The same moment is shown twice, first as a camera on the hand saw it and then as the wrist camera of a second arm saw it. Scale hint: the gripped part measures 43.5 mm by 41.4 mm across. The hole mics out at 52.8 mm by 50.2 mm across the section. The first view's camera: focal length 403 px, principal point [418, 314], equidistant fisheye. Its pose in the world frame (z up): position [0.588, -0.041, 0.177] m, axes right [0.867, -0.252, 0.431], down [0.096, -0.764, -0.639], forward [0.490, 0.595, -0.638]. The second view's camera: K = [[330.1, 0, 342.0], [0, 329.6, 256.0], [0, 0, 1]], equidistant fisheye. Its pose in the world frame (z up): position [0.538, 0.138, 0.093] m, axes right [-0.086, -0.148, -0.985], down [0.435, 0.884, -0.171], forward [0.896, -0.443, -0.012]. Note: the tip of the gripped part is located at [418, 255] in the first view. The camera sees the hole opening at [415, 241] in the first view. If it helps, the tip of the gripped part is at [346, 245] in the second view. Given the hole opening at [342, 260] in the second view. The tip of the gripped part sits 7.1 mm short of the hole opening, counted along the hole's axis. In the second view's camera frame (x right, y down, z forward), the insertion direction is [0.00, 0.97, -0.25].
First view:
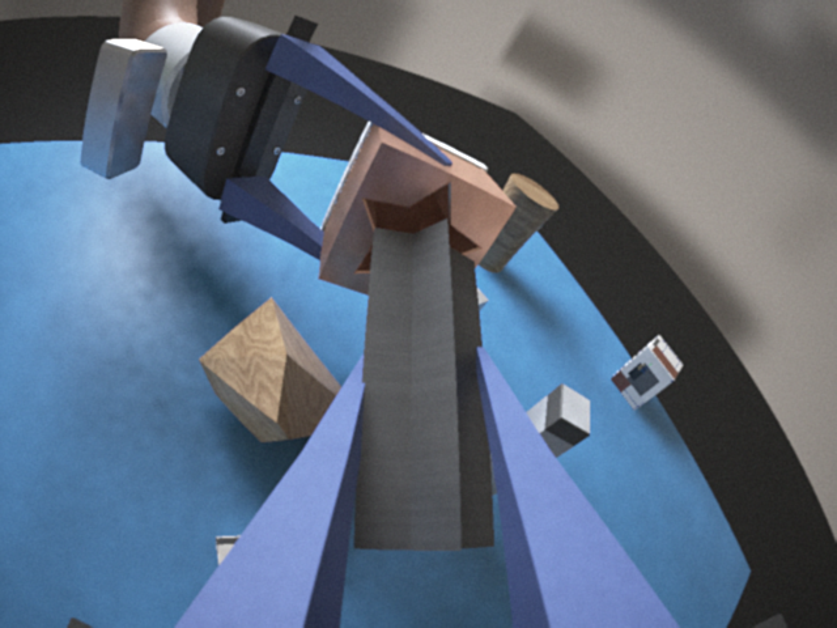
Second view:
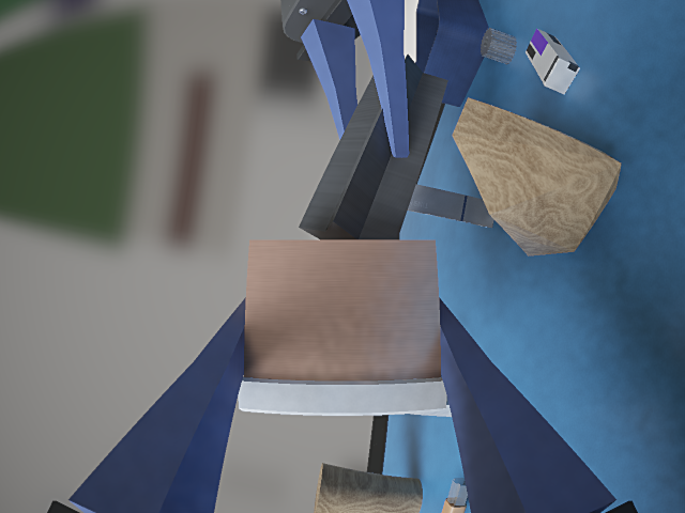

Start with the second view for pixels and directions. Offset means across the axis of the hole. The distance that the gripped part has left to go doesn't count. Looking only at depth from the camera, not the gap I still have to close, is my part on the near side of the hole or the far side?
It's on the far side.
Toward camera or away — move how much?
1.4 mm toward the camera.
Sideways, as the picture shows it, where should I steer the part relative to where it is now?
Further left
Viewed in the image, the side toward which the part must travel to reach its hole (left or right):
Left
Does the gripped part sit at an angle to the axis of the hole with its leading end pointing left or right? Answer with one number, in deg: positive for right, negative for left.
-21
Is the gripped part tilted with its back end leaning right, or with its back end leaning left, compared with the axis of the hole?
Right
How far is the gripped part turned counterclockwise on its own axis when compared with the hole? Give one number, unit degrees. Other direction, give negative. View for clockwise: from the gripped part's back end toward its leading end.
3
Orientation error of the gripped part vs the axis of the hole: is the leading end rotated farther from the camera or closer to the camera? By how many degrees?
Closer, 3°
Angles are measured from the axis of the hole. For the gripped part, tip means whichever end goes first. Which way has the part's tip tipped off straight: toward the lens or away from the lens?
Toward the lens, by 3°.
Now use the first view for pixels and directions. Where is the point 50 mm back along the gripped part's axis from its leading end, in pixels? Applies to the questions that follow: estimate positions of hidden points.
[418, 372]
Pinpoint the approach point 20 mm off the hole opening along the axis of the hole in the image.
[422, 267]
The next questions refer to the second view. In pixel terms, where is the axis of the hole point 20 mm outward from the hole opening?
[342, 216]
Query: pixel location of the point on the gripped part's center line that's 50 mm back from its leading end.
[382, 156]
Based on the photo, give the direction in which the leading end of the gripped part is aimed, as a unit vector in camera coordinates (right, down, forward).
[-0.36, 0.89, -0.27]
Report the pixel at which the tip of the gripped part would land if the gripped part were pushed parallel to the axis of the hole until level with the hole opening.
[347, 261]
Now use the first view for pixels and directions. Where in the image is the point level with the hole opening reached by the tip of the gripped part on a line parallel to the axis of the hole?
[416, 246]
